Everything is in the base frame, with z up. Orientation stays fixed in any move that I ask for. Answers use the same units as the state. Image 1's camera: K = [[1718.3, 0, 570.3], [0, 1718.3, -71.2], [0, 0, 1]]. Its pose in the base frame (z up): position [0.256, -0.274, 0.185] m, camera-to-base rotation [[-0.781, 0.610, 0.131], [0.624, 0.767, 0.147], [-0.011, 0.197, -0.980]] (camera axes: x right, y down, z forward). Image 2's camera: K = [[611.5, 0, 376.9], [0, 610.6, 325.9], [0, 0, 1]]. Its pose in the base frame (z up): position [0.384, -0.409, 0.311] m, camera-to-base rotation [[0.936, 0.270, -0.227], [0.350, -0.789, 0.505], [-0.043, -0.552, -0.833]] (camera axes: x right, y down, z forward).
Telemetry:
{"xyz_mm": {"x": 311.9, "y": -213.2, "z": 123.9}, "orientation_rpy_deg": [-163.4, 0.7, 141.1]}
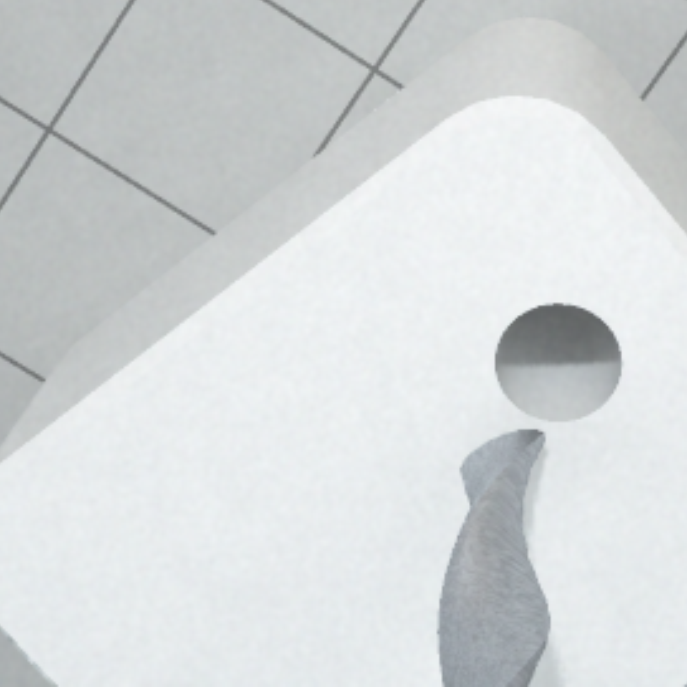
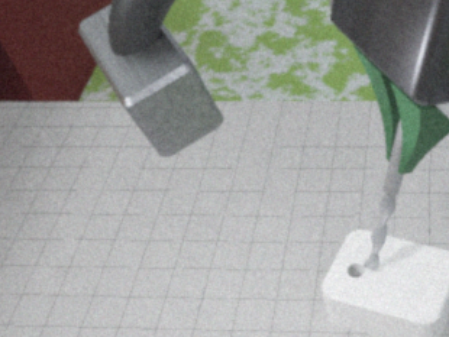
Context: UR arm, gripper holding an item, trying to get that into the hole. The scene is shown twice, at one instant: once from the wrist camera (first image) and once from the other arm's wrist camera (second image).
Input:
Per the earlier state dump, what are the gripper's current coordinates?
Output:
{"x": 311.9, "y": -213.2, "z": 123.9}
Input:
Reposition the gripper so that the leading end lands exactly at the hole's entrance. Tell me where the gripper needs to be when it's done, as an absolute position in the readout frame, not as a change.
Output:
{"x": 304.6, "y": -215.6, "z": 121.9}
